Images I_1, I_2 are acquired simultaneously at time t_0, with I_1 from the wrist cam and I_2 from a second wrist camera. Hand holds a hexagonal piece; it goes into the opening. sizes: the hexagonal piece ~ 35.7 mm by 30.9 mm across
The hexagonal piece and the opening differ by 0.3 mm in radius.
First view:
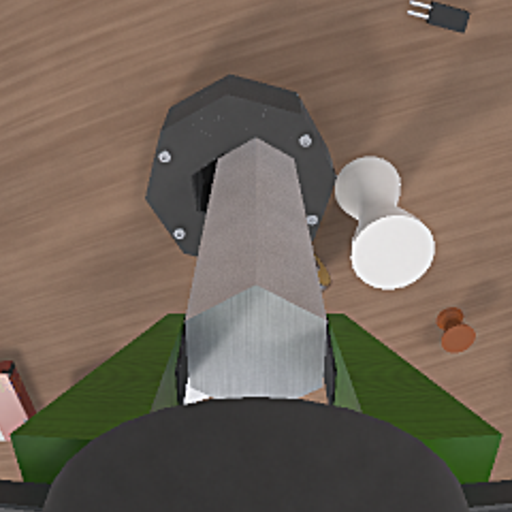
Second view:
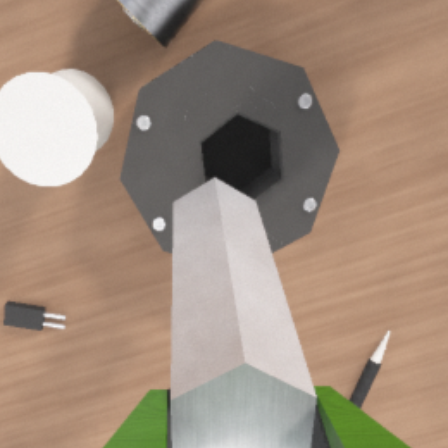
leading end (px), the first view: [256, 179]
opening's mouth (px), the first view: [229, 190]
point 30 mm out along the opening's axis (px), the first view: [227, 219]
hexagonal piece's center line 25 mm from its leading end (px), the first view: [256, 199]
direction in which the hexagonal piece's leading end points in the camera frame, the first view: [0.00, -0.42, 0.91]
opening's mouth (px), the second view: [241, 161]
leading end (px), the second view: [214, 224]
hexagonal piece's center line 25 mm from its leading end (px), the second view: [217, 249]
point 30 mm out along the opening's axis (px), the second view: [247, 174]
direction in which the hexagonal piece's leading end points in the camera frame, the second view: [-0.03, -0.56, 0.83]
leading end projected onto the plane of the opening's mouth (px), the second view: [211, 207]
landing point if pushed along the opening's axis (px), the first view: [255, 153]
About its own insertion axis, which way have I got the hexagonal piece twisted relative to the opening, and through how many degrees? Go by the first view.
Clockwise, through 7 degrees.
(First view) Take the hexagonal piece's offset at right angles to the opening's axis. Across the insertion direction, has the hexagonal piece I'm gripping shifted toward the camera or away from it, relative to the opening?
It has shifted toward the camera.
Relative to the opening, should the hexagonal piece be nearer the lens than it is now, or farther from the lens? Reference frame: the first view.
Farther
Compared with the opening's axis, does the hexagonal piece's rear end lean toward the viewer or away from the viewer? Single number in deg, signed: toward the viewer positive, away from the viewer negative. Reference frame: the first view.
6
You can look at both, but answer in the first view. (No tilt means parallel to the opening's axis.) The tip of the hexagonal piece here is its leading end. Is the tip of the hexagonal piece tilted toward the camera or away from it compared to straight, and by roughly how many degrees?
Away from the camera, 6°
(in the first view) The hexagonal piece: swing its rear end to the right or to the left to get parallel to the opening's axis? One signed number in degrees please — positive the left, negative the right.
-1
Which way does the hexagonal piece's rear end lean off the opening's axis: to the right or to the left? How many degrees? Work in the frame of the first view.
1° left
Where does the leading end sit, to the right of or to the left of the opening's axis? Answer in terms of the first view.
right
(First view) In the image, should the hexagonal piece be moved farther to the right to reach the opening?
No
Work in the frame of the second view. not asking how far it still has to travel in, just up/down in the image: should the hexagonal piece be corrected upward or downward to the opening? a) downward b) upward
b
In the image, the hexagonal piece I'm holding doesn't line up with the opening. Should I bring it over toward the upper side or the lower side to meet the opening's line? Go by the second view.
upper
